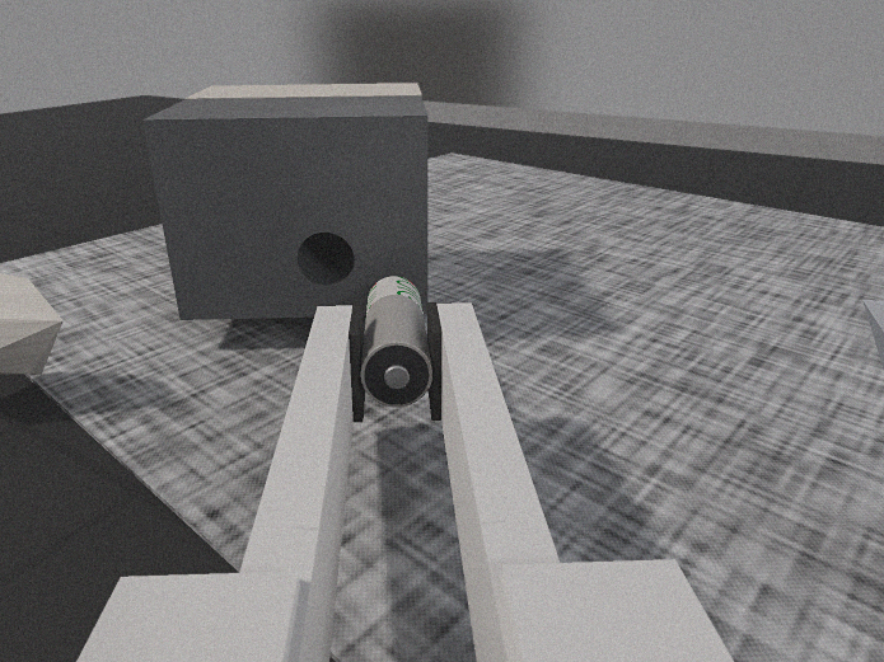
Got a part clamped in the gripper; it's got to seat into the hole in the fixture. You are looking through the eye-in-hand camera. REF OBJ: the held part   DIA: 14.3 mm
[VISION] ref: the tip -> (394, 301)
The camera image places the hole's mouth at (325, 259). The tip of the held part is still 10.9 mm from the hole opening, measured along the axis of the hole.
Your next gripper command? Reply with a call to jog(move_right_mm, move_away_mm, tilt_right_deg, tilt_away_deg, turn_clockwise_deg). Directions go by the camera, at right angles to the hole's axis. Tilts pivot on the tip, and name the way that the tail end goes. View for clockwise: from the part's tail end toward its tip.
jog(-19.7, -5.7, 1, 7, 0)
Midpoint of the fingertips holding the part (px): (395, 344)
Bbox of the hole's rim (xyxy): [297, 232, 354, 285]
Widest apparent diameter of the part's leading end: 53 px
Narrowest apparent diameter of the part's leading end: 50 px
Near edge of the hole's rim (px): (327, 232)
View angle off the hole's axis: 21°
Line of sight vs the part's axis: 17°
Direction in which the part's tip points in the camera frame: [-0.03, -0.34, 0.94]
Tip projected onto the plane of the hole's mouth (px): (393, 285)
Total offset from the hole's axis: 21 mm
